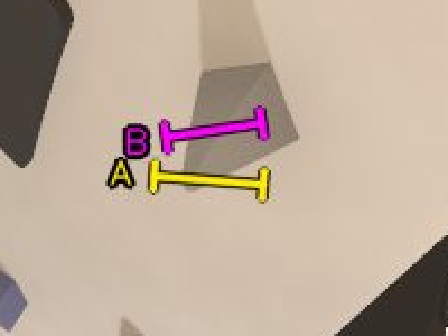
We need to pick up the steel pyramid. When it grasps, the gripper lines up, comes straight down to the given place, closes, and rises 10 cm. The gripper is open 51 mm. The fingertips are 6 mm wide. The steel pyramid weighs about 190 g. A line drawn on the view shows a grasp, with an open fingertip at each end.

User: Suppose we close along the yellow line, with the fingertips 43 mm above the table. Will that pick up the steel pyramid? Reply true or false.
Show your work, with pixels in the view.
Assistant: Open fingertips: (154, 176) and (263, 184)
Way in: clear.
The fingers overlap it by 8 mm from their tips.
Width at the pads: 8 mm
Once gripped, the pads press on it about 20° from head-on.
Weight: about 190 g
Center of mass: (233, 125), 3 mm horizontally from the middle of where it's gripped
The pads can hold that.
Answer: true
